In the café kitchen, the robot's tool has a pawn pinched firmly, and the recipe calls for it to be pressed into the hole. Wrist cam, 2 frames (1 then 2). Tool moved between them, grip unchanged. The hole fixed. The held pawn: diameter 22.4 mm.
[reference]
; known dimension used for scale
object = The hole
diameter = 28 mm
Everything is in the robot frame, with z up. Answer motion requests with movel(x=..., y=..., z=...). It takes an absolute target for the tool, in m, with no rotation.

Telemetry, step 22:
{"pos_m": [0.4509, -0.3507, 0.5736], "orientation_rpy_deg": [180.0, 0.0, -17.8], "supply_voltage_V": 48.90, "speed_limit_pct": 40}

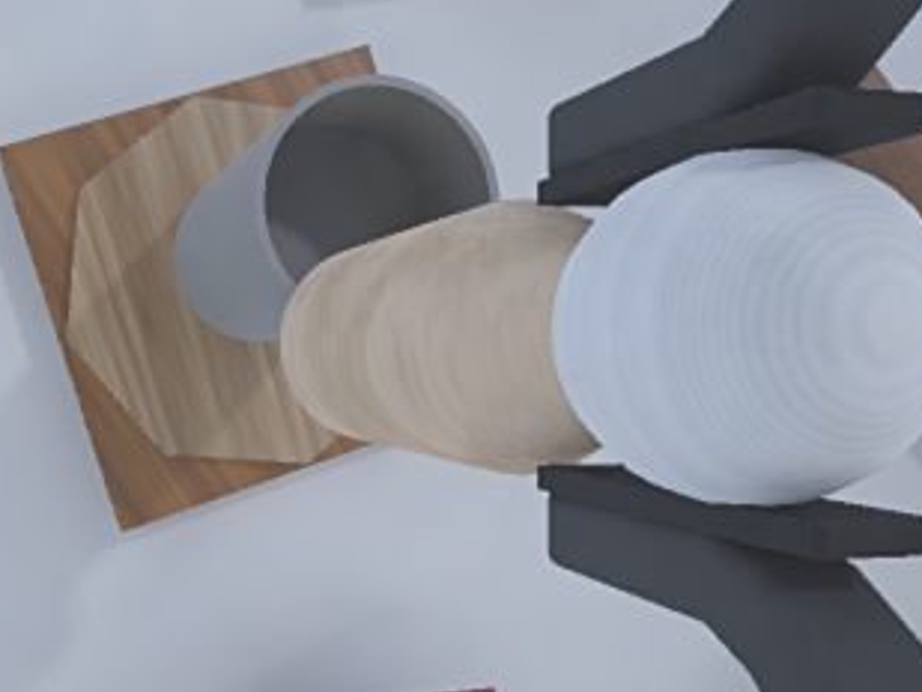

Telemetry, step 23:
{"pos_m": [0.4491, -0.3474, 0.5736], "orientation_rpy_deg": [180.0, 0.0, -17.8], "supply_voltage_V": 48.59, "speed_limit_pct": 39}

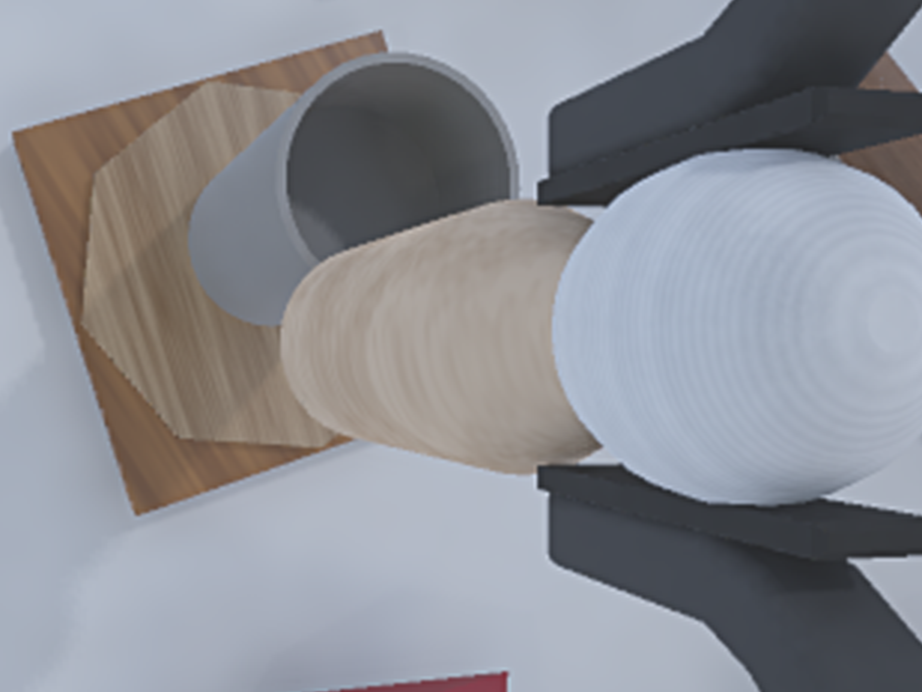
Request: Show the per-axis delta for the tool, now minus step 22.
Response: [-0.0018, 0.0033, 0.0000]
